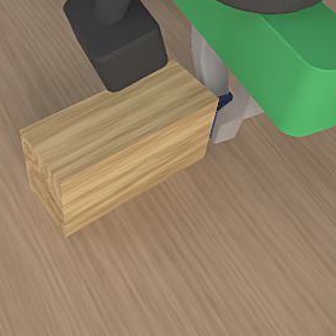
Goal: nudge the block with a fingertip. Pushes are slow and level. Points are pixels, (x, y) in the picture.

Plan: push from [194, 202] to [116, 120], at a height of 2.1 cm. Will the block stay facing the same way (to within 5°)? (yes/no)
no
